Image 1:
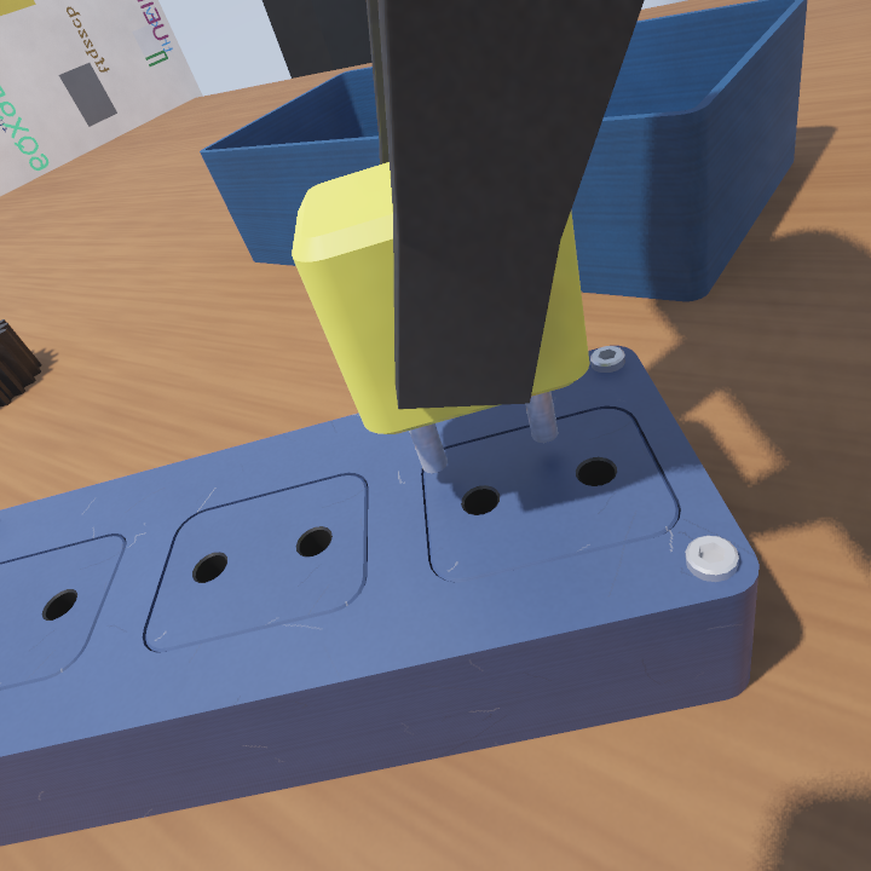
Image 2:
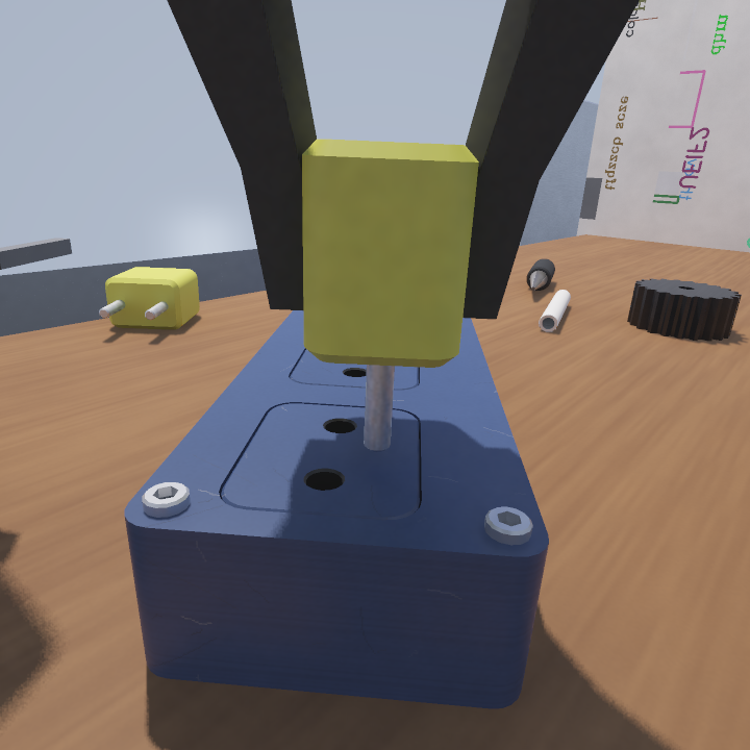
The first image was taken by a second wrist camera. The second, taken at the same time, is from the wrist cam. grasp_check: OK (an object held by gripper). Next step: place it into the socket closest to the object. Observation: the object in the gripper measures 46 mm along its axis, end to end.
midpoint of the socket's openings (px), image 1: (537, 485)
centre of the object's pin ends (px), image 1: (490, 451)
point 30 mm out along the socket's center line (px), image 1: (499, 329)
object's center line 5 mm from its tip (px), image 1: (484, 429)
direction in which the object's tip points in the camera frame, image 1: [0.25, 0.74, 0.63]
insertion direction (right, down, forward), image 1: [0.27, 0.73, 0.63]
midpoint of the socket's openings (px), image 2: (333, 449)
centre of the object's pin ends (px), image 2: (378, 420)
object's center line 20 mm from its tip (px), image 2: (383, 313)
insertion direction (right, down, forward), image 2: [-0.04, 0.93, 0.36]
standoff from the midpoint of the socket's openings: 3 mm
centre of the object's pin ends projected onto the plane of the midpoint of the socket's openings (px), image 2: (377, 436)
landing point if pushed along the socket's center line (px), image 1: (494, 464)
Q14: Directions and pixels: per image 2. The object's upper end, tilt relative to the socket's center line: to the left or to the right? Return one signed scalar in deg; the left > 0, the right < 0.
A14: 0
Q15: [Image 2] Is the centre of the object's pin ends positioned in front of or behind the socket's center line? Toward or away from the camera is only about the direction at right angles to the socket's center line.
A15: behind
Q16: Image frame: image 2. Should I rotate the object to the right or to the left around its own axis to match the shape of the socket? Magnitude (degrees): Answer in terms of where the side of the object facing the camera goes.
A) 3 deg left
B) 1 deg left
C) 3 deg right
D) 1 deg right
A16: A
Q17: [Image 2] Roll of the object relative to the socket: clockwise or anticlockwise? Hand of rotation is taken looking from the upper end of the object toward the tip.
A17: anticlockwise
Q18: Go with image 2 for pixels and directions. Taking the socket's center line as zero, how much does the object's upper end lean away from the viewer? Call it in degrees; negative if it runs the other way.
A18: -1
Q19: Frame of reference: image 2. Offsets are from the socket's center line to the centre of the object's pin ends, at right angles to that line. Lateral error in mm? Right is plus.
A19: 8 mm
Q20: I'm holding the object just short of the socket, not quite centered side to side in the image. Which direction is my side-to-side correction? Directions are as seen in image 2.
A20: Leftward.
